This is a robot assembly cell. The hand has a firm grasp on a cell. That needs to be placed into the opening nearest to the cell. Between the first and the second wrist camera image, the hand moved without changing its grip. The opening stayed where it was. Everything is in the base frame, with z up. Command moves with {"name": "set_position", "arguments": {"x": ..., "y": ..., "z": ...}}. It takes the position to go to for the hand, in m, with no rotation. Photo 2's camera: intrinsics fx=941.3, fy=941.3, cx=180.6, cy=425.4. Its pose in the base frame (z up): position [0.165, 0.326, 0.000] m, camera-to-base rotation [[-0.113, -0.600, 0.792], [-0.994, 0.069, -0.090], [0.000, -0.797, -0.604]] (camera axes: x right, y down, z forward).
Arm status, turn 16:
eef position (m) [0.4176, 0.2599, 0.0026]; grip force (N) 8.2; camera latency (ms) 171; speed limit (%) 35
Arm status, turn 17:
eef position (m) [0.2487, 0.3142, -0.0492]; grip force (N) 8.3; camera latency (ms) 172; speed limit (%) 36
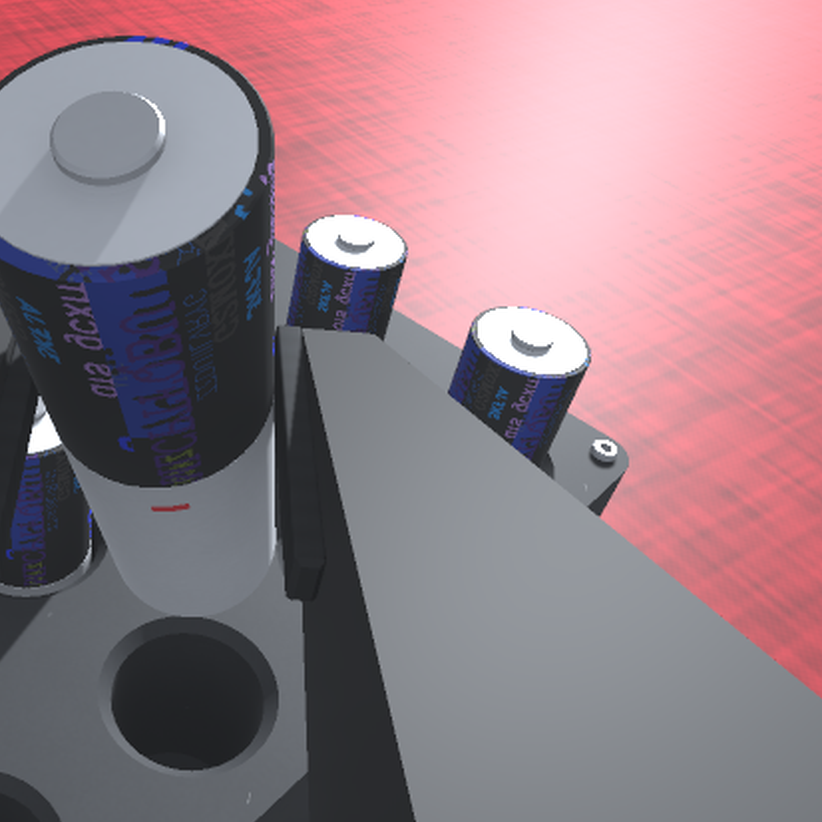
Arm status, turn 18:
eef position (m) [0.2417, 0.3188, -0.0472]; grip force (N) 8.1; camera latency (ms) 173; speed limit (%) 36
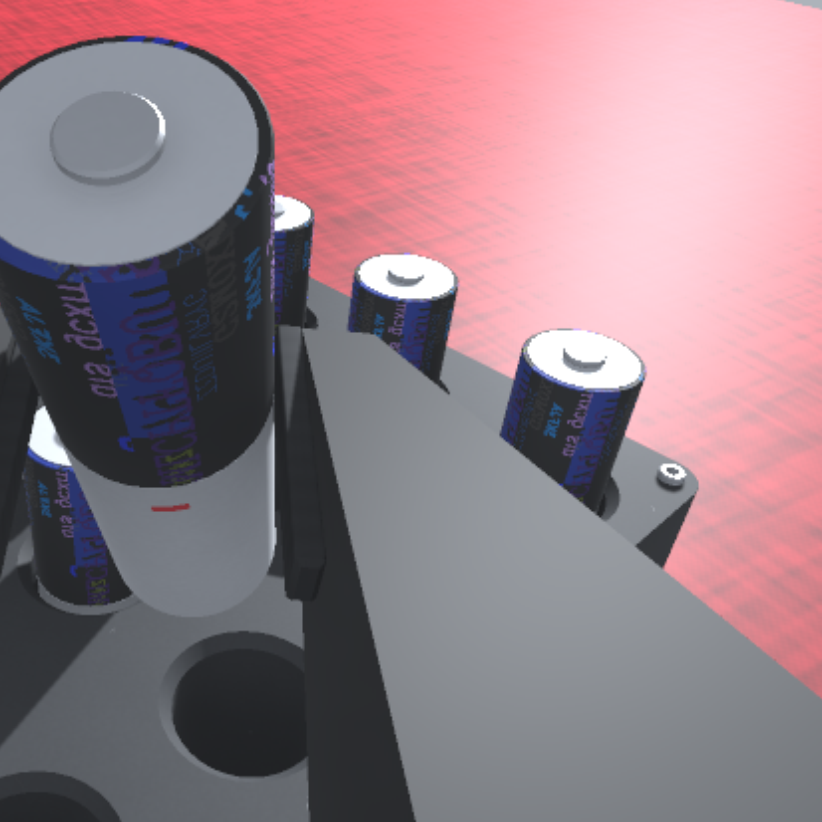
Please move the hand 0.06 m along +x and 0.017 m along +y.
{"name": "set_position", "arguments": {"x": 0.3017, "y": 0.3358, "z": -0.0472}}
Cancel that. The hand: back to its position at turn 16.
{"name": "set_position", "arguments": {"x": 0.4176, "y": 0.2599, "z": 0.0026}}
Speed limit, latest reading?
36%
